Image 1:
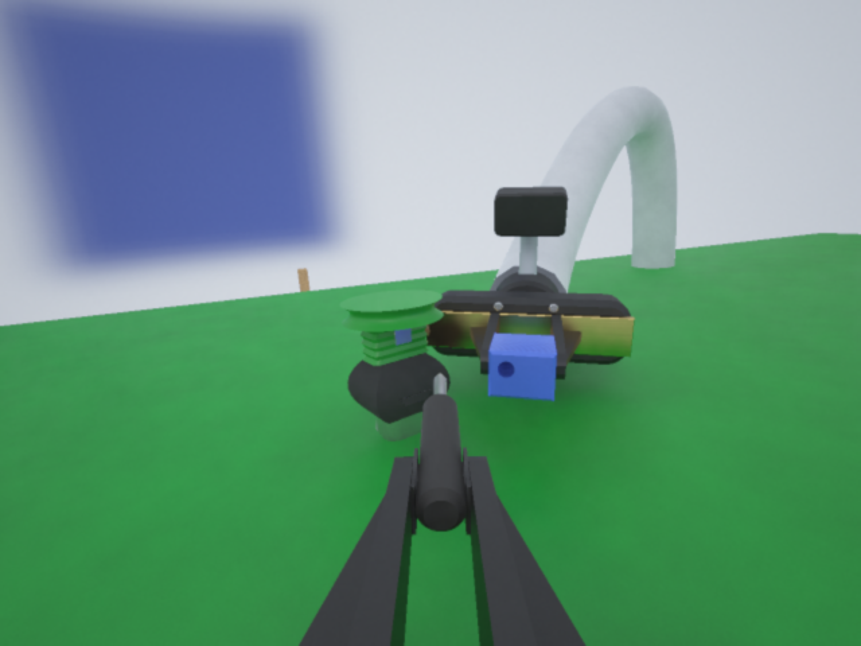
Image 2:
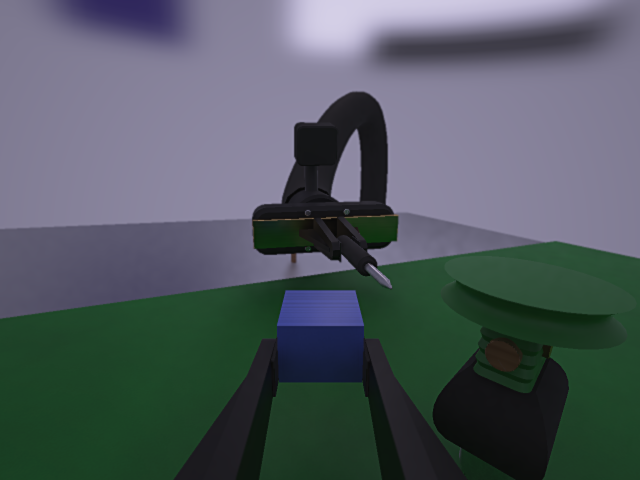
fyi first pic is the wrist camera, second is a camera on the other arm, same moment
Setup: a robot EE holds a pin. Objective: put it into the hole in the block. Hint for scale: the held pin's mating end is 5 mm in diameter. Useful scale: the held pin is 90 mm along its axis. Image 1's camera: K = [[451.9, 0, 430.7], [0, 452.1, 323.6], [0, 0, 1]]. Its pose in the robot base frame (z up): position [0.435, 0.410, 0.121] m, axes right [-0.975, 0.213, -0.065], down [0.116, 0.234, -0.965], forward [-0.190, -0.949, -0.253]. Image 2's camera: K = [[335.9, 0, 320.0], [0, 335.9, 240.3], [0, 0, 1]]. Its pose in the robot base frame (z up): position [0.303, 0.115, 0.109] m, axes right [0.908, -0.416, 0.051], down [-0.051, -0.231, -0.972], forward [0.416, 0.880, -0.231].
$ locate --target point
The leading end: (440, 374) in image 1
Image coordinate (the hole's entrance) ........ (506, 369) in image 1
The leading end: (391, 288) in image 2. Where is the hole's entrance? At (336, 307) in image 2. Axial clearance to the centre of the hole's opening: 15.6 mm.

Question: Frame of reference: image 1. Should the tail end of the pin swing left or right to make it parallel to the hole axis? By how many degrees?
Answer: 11.1° left
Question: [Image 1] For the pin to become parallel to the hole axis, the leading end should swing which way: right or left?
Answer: right
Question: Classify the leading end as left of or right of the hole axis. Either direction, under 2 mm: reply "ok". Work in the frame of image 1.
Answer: left
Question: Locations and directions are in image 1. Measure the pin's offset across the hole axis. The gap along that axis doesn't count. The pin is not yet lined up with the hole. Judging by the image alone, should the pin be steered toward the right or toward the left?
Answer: Toward the right
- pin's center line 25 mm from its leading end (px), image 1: (440, 398)
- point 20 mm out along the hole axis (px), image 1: (503, 386)
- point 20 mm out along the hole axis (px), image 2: (334, 288)
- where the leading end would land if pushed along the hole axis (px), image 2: (399, 303)
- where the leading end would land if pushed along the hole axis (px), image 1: (446, 362)
